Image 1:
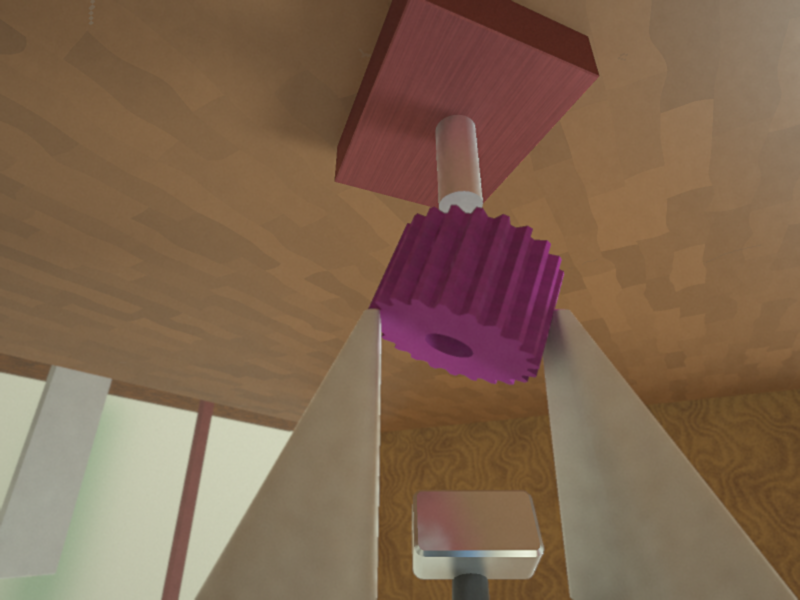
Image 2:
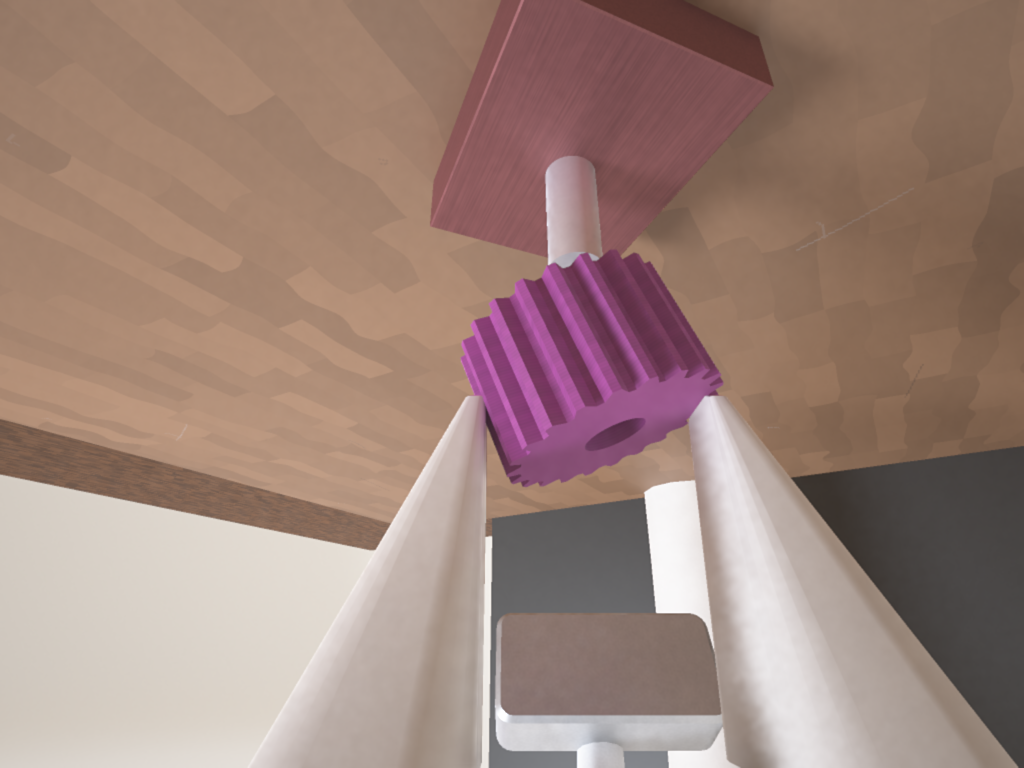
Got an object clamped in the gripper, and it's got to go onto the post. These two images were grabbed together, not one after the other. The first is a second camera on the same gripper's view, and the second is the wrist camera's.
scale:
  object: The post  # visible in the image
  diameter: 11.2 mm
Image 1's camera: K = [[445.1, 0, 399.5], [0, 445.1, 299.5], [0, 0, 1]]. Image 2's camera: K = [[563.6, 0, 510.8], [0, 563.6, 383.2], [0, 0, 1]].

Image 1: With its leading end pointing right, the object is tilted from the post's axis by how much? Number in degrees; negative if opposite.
+21
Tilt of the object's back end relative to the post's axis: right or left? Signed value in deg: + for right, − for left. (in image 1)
-21
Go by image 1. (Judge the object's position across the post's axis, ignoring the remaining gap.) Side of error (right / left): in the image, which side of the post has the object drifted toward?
Right
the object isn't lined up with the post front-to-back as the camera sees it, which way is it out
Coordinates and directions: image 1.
back, away from the camera
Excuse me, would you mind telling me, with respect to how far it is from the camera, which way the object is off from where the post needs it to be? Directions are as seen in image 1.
Too far from the camera
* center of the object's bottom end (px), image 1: (479, 259)
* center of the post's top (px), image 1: (460, 205)
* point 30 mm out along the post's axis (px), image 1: (468, 312)
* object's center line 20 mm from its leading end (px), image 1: (454, 330)
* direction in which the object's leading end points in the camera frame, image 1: [0.36, -0.85, 0.39]
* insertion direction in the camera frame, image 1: [0.00, -0.90, 0.44]
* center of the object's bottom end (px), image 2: (560, 325)
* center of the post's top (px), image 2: (576, 269)
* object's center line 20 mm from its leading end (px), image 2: (605, 415)
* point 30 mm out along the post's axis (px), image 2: (584, 403)
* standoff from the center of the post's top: 1.48 cm
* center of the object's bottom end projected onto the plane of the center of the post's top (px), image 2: (557, 262)
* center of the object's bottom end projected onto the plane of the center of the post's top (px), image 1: (474, 211)
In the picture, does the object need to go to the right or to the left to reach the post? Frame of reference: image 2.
It needs to go to the right.
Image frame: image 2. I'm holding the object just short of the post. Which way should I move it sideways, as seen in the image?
Right.
